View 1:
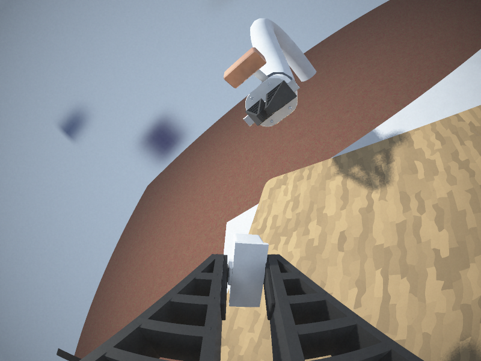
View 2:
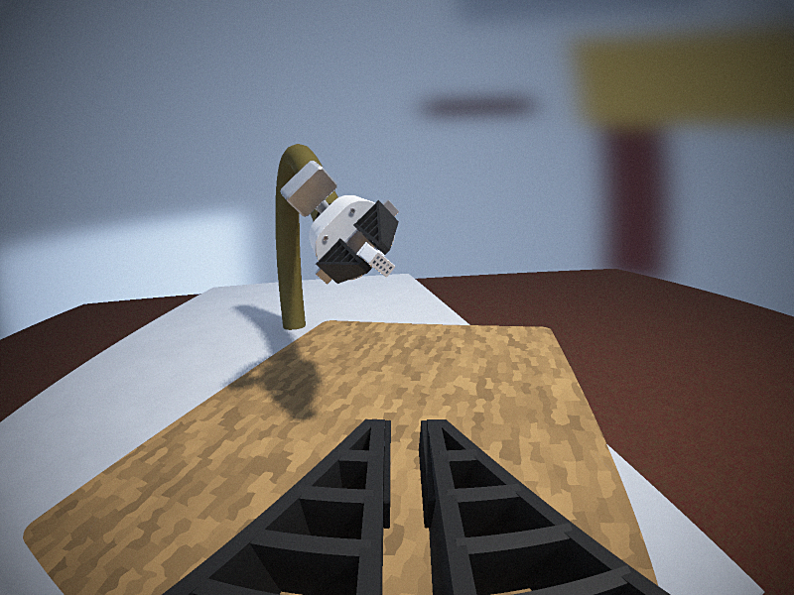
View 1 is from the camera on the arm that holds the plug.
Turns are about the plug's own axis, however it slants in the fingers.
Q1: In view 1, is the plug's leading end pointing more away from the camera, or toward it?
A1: Away
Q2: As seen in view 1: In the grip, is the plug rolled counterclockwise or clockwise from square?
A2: Clockwise
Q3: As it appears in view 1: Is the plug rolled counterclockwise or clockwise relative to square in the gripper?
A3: Clockwise
